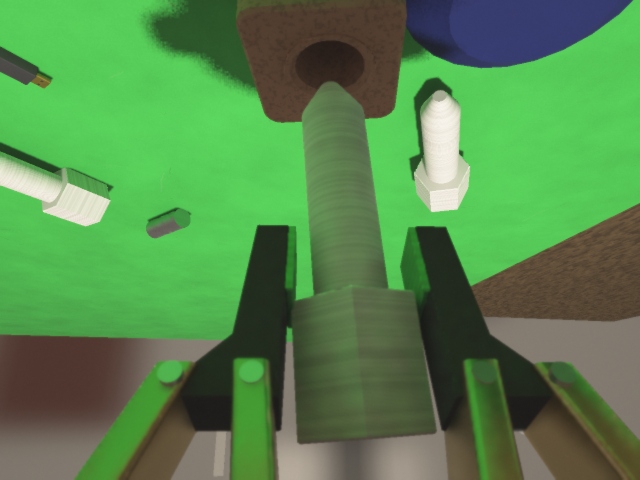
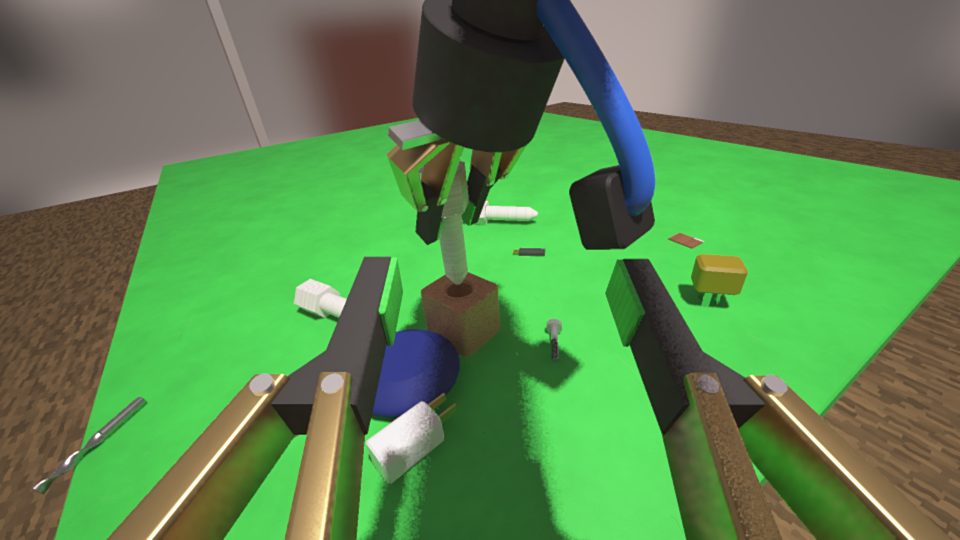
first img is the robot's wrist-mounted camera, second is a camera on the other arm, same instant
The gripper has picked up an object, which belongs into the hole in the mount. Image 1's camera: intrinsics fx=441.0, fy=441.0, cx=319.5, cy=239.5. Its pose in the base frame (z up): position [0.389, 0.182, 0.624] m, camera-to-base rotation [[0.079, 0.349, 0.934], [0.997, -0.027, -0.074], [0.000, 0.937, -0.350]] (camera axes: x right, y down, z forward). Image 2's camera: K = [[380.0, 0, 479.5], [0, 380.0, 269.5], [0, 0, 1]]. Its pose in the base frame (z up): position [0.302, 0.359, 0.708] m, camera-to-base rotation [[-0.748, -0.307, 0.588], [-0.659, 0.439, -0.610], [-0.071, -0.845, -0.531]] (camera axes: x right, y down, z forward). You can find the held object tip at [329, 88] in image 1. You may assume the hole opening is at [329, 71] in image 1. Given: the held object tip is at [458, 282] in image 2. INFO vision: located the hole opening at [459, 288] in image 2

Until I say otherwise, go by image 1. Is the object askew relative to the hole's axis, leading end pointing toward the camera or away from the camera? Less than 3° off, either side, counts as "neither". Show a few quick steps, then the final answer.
Leading end at [329, 88]
50 mm back along its center line: [344, 226]
If it were straight, that would be at [331, 231]
The difference has a component of 4.1 px toward the camera
At about 1.32 px/mm, that's 4.1 / 1.32 = 3.1 mm
Its rear end leans asin(3.1 / 50) = 4° that way, so its leading end points away from the camera
So: away
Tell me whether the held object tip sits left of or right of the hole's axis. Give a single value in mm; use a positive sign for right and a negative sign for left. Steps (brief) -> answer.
Leading end at [329, 88], hole at [329, 71]
Gap along the axis ≈ 6.2 mm
Pushed straight in, it lands at [329, 73]
Its miss has a component of 0.2 px left
Scale that way ≈ 3.03 px/mm
Offset = 0.2 / 3.03 = 0.1 mm
So: -0.1
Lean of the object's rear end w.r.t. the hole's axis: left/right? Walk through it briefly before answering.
Leading end at [329, 88]
50 mm back along its center line: [344, 226]
If it were straight, that would be at [331, 231]
The difference has a component of 12.9 px right
At about 3.53 px/mm, that's 12.9 / 3.53 = 3.7 mm
Its rear end leans asin(3.7 / 50) = 4° that way, so its leading end points left
So: right
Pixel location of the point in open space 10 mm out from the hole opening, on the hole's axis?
[330, 96]
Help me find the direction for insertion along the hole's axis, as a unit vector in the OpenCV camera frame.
[0.00, -0.94, 0.35]
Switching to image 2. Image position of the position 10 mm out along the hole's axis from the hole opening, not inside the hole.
[458, 278]
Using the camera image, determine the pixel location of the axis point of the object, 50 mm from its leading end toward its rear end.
[450, 232]
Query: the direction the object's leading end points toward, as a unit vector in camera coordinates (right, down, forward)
[0.08, 0.79, 0.61]
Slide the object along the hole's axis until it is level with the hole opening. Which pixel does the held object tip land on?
[458, 288]
